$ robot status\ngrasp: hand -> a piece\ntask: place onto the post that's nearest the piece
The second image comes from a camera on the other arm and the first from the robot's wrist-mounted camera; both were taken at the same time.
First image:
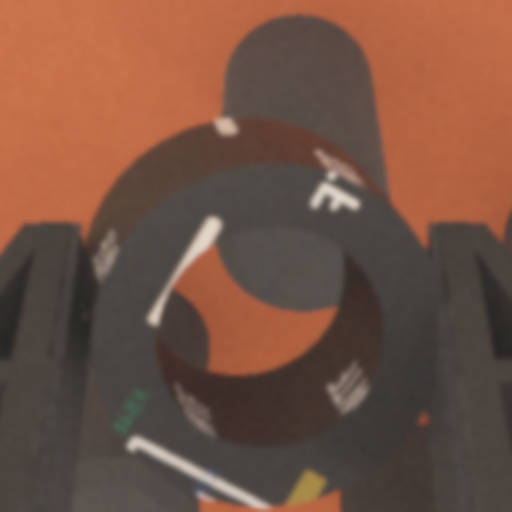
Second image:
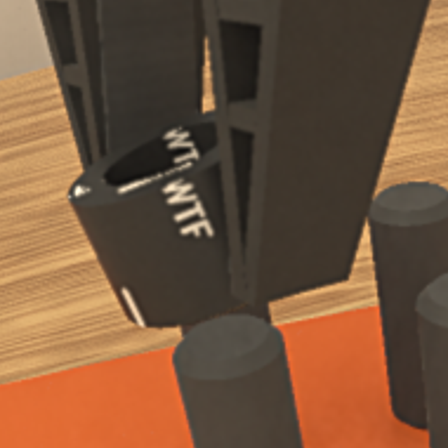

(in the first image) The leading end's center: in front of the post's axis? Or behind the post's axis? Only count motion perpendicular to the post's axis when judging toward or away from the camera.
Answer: in front

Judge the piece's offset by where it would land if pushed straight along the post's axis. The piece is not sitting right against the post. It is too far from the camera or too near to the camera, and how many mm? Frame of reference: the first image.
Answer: Too near to the camera, by 2.0 mm.

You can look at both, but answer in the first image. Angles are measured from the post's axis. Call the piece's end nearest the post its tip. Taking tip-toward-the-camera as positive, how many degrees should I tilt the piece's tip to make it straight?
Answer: 8 degrees

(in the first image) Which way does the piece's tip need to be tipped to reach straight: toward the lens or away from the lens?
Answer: Toward the lens, by 8°.

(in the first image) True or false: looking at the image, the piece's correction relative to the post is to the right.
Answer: True

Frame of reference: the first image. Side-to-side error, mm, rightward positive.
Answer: -5.6 mm

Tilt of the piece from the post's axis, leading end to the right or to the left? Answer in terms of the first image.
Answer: left

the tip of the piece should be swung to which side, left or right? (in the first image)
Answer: right
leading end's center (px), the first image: [241, 275]
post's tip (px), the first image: [304, 237]
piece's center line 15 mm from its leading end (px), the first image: [264, 325]
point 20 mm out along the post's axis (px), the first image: [308, 328]
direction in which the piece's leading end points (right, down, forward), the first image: [-0.14, -0.21, 0.97]
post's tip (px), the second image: [225, 336]
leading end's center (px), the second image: [218, 271]
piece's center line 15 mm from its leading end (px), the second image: [176, 175]
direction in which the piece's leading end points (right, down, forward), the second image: [0.37, 0.75, 0.55]
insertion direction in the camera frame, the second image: [0.19, 0.77, 0.61]
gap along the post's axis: 13.4 mm
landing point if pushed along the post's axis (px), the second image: [236, 355]
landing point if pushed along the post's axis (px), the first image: [243, 217]
